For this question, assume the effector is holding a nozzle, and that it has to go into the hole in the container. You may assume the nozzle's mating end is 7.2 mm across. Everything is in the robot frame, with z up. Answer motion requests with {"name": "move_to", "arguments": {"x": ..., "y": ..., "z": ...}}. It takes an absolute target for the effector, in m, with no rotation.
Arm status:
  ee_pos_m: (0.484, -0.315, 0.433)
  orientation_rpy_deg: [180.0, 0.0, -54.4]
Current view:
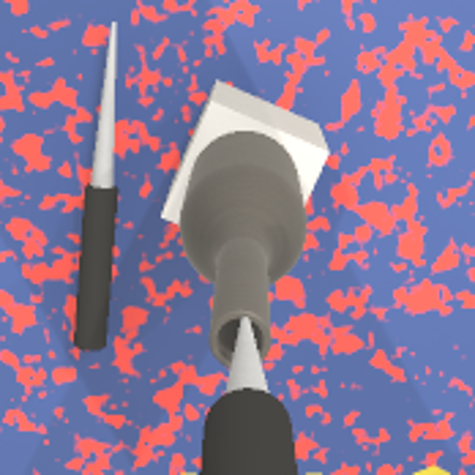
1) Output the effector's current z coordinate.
0.433 m
